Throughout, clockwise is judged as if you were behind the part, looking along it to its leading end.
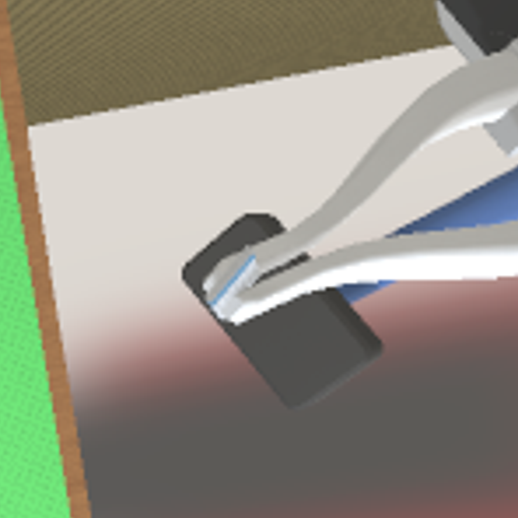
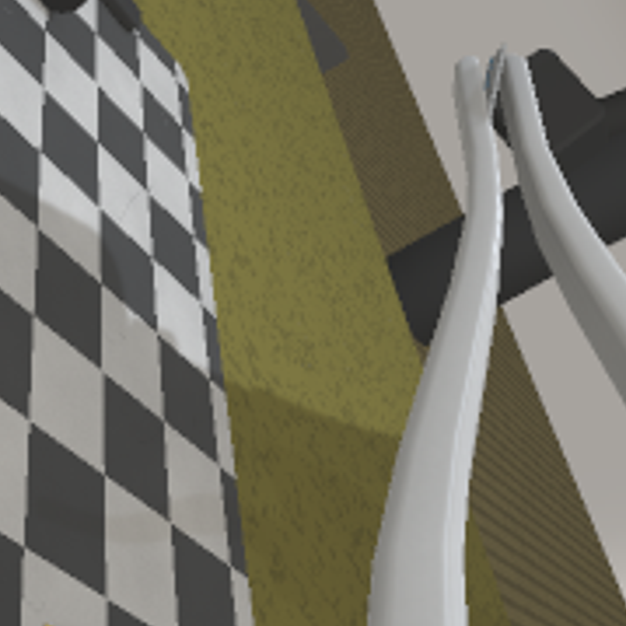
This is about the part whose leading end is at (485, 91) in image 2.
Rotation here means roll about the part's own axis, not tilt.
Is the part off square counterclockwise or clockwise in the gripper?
clockwise
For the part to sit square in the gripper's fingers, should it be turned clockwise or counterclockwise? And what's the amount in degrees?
17° counterclockwise
